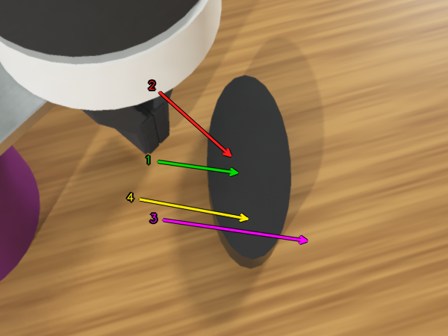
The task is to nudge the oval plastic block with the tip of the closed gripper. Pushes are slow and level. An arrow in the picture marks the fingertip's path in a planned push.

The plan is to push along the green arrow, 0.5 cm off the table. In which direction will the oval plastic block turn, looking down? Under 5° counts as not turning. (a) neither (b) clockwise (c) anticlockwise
a
